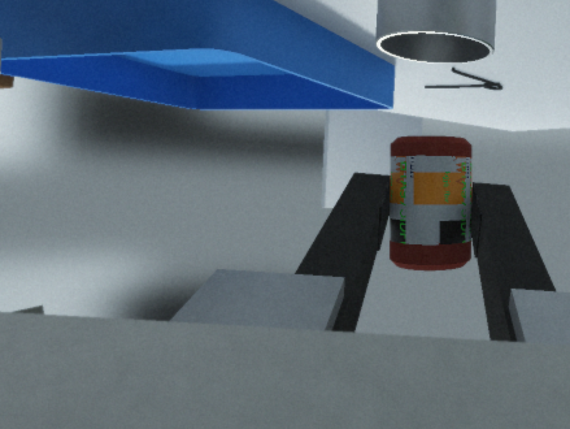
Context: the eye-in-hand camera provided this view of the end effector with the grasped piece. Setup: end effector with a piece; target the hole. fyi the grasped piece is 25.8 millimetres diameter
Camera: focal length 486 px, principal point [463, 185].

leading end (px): [431, 138]
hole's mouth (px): [435, 49]
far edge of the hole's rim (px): [434, 62]
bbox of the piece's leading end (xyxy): [396, 135, 465, 141]
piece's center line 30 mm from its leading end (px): [430, 233]
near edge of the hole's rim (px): [436, 33]
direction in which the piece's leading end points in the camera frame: [0.01, -1.00, -0.01]
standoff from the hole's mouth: 26 mm
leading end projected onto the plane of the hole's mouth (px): [435, 57]
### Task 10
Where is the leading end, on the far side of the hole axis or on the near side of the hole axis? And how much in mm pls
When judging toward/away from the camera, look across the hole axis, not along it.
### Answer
far side, 9 mm
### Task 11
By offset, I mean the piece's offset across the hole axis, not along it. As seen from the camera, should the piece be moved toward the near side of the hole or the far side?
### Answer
near
